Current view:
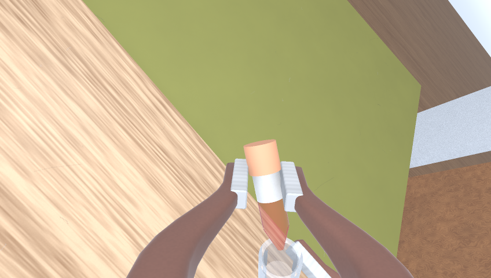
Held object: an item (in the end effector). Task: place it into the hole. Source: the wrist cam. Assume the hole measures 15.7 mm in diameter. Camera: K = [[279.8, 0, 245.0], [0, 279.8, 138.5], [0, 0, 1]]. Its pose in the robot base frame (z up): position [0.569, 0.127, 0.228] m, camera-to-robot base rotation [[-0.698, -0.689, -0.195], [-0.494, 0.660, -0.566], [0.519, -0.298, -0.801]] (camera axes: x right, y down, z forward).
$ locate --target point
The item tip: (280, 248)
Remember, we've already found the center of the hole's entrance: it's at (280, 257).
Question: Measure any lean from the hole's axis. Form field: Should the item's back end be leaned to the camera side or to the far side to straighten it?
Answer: The back end should be leaned 35° to the camera side.
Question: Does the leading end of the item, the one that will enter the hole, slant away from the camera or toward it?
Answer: toward
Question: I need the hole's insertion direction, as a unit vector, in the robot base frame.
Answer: [-0.66, 0.08, -0.75]
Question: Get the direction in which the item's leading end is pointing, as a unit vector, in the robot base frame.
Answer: [-0.83, 0.49, -0.27]
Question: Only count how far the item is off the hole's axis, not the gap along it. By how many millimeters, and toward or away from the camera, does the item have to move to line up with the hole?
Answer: 2.6 mm toward the camera.
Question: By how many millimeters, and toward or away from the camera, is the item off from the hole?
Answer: 2.6 mm away from the camera.
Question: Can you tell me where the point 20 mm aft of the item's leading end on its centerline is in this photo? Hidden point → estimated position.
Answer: (272, 206)
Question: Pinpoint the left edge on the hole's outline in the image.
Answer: (263, 253)
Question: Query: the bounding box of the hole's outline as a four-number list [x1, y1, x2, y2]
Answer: [263, 240, 297, 275]
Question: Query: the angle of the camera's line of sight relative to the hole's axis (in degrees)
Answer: 24
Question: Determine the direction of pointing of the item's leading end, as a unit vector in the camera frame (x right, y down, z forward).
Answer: [0.20, 0.97, 0.10]
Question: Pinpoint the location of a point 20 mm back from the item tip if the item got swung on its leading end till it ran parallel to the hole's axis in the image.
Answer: (283, 225)
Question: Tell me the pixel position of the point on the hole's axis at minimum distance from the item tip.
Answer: (280, 254)
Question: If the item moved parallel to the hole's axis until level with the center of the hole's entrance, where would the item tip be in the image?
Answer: (280, 251)
